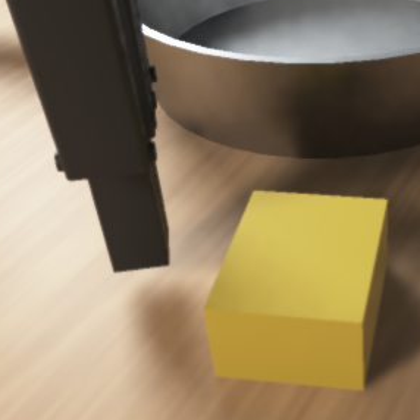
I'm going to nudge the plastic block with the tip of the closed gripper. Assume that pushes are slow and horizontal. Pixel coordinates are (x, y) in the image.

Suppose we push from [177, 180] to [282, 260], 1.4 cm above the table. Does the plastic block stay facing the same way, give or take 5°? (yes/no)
no
